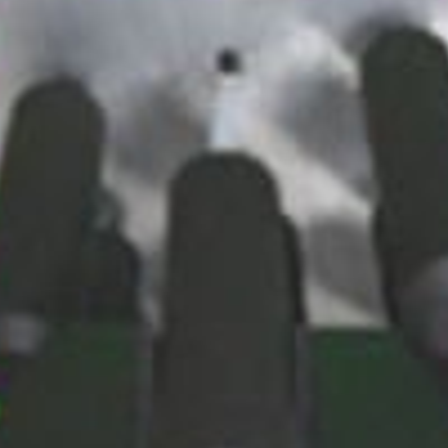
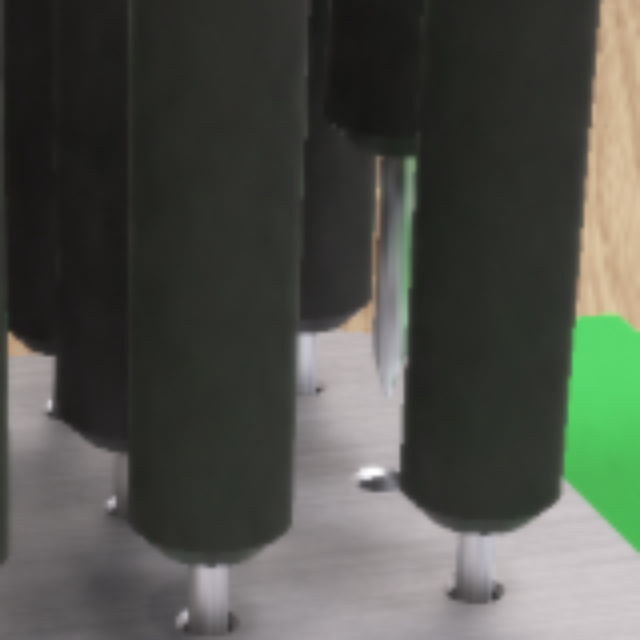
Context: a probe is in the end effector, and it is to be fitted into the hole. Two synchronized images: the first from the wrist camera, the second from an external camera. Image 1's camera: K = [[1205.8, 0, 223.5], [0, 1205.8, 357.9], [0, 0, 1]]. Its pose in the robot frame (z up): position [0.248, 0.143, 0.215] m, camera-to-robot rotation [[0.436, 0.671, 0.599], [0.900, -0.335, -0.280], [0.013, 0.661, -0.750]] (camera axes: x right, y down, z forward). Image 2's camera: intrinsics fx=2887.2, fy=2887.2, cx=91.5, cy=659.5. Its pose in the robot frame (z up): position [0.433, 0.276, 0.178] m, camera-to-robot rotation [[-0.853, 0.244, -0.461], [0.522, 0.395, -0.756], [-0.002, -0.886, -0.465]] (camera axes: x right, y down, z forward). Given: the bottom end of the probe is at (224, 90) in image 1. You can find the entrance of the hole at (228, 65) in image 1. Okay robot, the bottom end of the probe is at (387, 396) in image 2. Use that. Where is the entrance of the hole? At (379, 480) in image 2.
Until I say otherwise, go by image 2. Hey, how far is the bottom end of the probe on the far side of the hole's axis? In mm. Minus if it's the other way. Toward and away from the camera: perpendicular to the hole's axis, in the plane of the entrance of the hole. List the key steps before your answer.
Image 2: leading end at (387, 396), hole at (379, 480)
Image 1: leading end at (224, 90), hole at (228, 65)
Let g be the gap along the axis, d the offset away from image 2's camera, and s the offset to the right in image 2
s ≈ 0.3 mm
In image 2 it looks 6.3 mm out along the axis: 0.91 g + 0.41 d = 6.3
In image 1 it looks -0.6 mm across the axis (right is positive): -0.97 d + 0.24 s = -0.6
Solving: g = 6.6 mm, d = 0.7 mm
So: 0.7
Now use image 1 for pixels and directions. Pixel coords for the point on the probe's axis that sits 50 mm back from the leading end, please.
(224, 392)
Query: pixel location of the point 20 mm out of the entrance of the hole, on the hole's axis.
(231, 157)
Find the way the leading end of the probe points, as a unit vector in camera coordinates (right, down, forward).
[0.00, -0.66, 0.76]
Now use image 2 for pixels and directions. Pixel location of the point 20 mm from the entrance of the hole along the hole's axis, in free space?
(391, 230)
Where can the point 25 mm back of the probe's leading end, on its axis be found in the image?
(404, 71)
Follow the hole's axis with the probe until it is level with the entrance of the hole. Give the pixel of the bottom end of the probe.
(383, 476)
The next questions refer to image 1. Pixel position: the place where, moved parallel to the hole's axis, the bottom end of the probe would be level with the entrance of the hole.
(223, 62)
